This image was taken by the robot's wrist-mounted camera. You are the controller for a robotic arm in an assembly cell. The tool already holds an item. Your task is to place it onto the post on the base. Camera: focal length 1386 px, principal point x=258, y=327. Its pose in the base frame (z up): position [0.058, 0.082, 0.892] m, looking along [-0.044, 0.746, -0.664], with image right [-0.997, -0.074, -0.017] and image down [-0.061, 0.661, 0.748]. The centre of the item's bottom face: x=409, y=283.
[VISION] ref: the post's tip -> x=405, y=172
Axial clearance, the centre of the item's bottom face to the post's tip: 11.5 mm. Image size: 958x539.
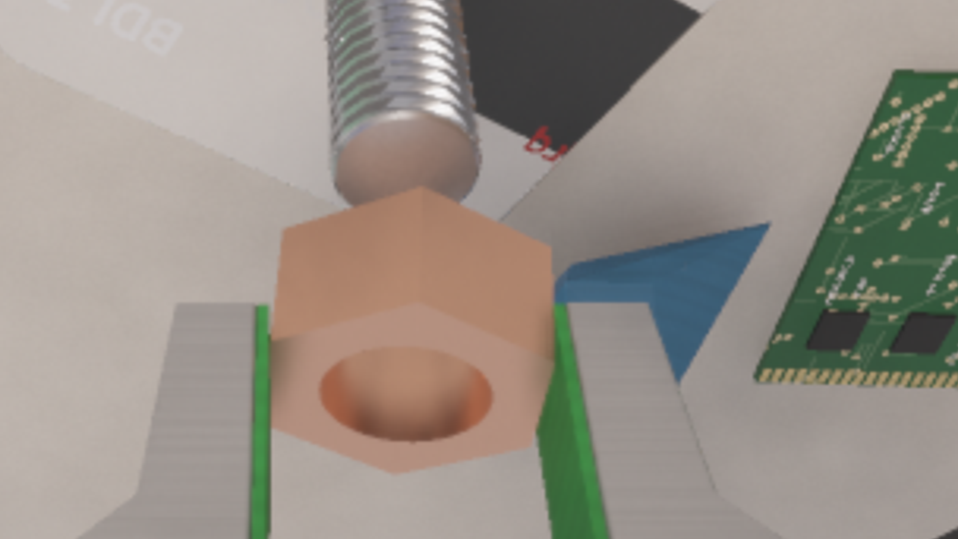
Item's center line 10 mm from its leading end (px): x=406, y=365
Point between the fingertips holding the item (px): x=406, y=357
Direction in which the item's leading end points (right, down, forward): [0.10, -0.81, 0.58]
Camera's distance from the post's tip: 14.5 cm
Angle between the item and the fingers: 8 degrees
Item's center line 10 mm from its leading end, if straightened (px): x=415, y=359
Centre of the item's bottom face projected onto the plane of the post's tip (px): x=403, y=204
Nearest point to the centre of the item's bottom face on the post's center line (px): x=412, y=251
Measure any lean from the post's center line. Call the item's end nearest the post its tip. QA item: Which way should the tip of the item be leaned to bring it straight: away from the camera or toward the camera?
The tip should be leaned 5° away from the camera.
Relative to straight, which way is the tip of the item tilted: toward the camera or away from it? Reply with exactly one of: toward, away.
toward
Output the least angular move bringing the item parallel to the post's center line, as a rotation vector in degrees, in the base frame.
[6, -4, 0]
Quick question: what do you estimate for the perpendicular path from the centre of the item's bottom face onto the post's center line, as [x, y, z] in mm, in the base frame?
[0.5, -4.4, 0.0]
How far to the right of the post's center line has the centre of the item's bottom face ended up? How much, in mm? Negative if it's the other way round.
-0.4
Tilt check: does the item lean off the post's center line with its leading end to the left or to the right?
Right
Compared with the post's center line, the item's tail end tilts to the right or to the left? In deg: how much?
Left, 5 degrees
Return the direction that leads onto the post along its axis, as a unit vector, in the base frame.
[0.00, 0.00, -1.00]
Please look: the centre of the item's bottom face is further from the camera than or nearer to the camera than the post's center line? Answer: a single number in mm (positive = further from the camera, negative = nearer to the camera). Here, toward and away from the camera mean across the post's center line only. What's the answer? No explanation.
4.4
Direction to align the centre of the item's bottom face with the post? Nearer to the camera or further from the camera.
Nearer
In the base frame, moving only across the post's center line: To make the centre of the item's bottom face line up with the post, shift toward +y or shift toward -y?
-y
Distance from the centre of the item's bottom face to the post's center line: 4.5 mm
